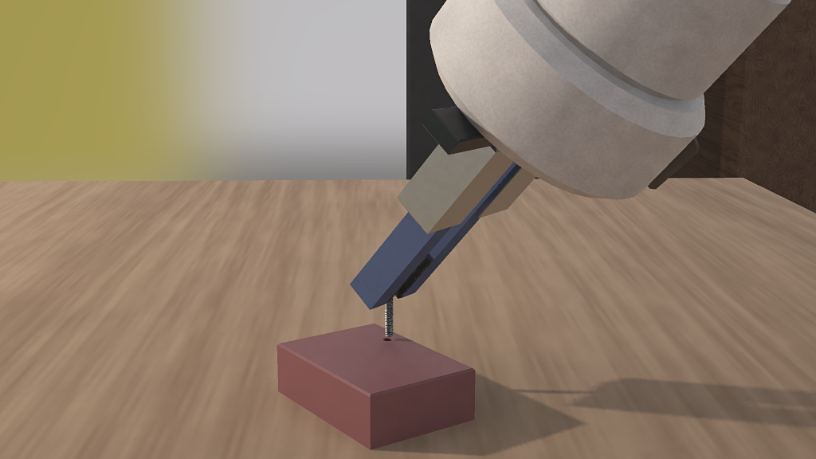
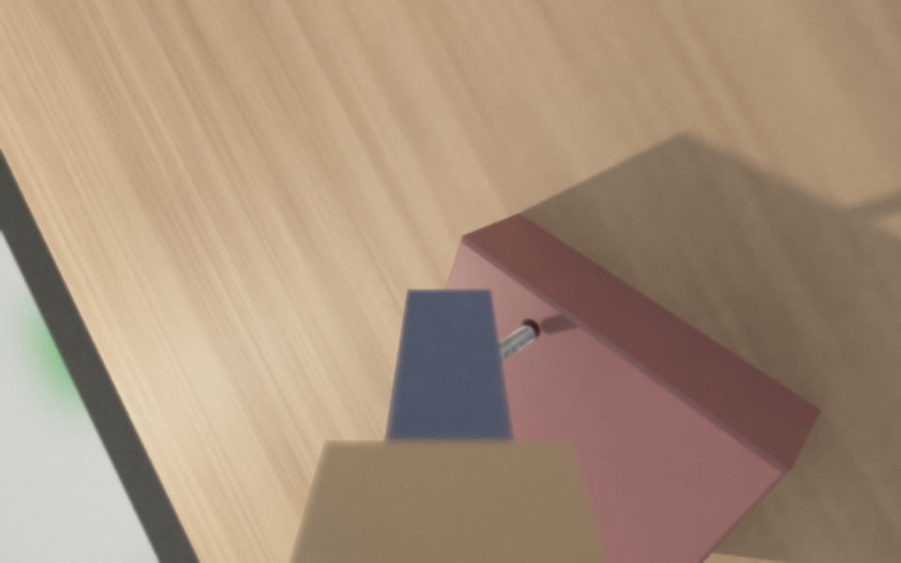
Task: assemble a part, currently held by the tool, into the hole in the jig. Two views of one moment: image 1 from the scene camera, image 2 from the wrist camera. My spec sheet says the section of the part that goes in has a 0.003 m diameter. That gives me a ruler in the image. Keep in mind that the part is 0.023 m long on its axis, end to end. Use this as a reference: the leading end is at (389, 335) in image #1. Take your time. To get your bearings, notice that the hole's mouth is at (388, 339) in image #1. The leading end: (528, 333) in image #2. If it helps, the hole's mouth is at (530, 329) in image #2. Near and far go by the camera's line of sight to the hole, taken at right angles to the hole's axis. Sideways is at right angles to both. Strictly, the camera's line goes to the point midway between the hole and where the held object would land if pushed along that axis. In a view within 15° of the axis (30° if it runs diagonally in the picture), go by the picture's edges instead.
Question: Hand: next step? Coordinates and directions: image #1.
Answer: It's lined up and straight, so slide it straight in.
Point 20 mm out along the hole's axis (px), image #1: (387, 286)
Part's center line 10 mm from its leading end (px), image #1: (389, 309)
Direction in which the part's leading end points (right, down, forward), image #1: [0.00, 0.98, 0.22]
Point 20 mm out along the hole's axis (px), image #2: (454, 378)
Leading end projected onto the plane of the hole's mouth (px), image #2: (533, 330)
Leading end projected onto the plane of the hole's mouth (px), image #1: (389, 339)
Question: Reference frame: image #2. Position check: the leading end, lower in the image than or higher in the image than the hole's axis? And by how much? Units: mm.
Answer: Lower, 0.4 mm
